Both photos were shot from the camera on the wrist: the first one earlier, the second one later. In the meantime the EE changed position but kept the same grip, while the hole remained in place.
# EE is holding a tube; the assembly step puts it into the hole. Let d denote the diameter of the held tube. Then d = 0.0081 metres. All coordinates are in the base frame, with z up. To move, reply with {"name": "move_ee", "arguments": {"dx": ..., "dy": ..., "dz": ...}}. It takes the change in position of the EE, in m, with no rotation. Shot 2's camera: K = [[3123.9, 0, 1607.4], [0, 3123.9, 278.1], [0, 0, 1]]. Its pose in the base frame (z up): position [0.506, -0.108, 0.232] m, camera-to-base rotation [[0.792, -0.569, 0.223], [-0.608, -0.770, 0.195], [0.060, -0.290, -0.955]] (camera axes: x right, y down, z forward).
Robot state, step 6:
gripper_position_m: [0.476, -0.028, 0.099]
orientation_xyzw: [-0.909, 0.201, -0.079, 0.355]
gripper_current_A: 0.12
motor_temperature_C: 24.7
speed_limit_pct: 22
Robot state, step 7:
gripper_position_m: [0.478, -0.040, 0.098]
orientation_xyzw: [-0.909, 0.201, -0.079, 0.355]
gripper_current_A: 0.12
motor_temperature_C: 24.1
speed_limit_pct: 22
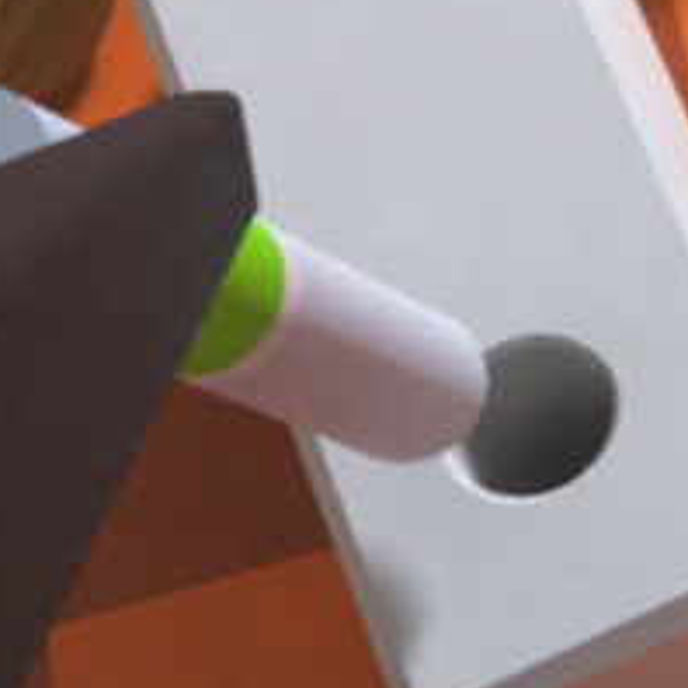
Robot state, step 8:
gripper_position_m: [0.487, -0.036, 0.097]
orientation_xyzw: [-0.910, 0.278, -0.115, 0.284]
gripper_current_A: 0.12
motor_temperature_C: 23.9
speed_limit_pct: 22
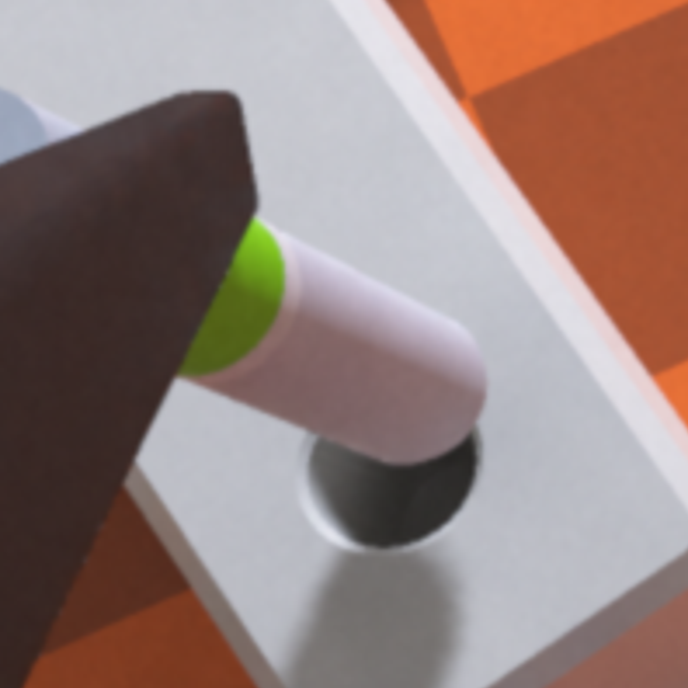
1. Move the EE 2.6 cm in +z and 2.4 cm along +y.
{"name": "move_ee", "arguments": {"dx": 0.000, "dy": 0.024, "dz": 0.026}}
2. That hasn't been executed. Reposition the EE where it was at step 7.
{"name": "move_ee", "arguments": {"dx": -0.009, "dy": -0.004, "dz": 0.001}}
